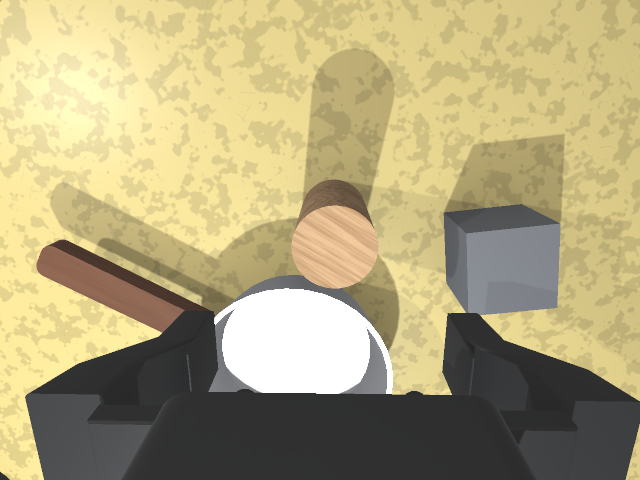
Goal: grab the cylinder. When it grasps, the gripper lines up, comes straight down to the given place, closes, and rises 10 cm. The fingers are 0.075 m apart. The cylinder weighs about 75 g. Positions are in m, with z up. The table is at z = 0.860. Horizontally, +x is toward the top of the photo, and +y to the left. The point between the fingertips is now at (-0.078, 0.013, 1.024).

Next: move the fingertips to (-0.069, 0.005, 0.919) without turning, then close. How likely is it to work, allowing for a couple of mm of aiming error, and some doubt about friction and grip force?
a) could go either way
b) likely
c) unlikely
b
